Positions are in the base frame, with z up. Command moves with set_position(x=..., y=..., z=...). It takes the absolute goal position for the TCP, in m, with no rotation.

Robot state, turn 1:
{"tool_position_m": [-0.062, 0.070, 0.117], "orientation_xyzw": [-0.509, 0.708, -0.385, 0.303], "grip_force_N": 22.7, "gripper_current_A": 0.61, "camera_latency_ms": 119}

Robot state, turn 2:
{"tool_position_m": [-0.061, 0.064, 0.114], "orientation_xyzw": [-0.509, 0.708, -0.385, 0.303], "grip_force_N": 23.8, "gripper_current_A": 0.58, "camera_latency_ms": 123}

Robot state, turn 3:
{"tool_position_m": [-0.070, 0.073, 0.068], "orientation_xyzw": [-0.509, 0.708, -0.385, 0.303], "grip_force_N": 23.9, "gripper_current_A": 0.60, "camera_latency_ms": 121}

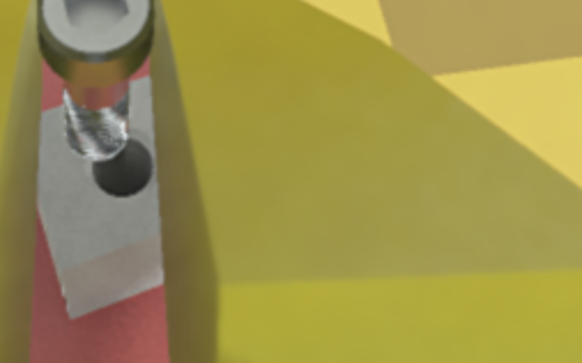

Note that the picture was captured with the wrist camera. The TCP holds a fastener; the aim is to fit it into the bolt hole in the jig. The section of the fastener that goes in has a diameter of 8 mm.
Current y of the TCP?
0.073 m
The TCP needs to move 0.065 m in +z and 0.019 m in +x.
set_position(x=-0.051, y=0.073, z=0.133)
